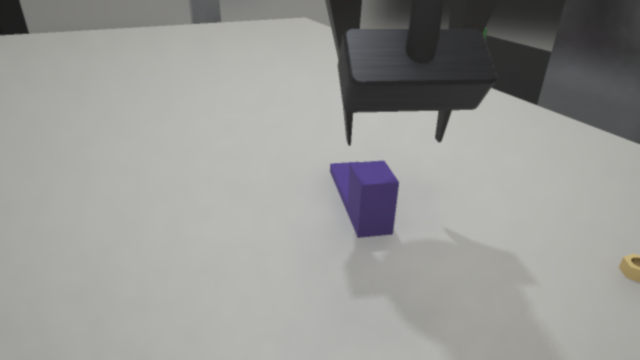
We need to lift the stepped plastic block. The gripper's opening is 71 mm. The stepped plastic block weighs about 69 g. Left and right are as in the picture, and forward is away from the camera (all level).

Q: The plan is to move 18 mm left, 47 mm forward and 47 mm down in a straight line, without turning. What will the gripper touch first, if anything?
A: Nothing
